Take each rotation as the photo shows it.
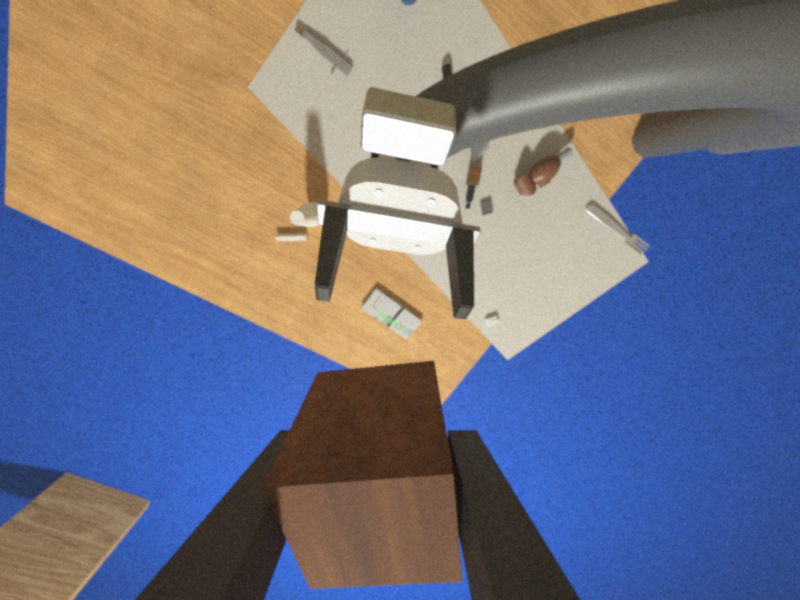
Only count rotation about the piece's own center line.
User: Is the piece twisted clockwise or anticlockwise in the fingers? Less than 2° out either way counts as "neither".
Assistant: Anticlockwise
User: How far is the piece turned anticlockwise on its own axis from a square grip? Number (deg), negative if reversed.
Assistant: 8
